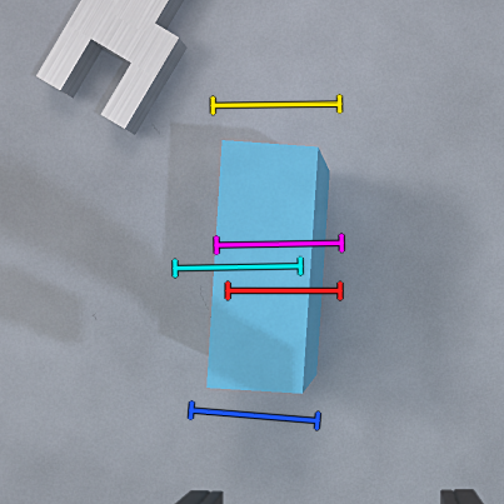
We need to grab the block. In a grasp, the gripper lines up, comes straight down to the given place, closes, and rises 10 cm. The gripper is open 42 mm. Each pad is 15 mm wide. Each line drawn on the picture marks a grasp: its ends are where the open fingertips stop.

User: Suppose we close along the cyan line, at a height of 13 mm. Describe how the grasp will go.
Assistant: A finger hits the block on the way in.
